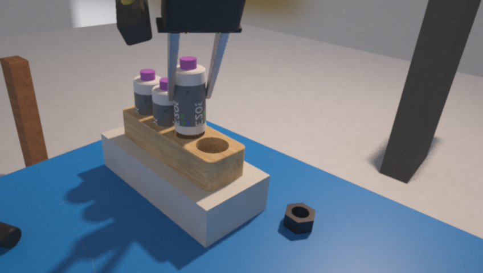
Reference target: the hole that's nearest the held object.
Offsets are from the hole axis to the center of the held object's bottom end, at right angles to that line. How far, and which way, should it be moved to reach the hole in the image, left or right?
2 mm left
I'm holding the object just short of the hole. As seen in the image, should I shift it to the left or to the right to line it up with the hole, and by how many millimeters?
To the left, 2 mm
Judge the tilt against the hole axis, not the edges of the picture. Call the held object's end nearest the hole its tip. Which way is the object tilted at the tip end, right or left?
Right
